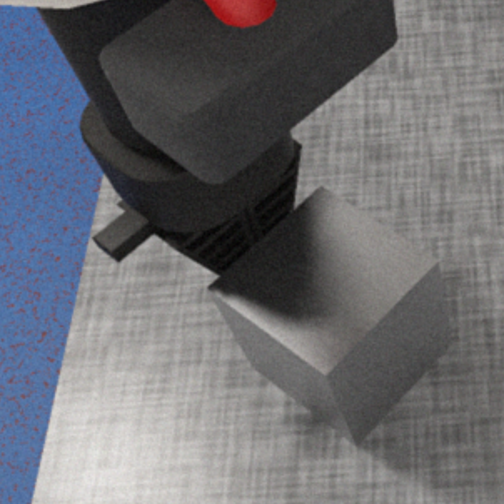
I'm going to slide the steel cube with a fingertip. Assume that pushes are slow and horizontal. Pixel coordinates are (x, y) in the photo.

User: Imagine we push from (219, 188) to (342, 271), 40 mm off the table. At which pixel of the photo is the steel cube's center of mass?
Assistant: (339, 318)

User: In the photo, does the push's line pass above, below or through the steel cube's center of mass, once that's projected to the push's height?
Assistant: Above it

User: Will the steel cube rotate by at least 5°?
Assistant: Yes
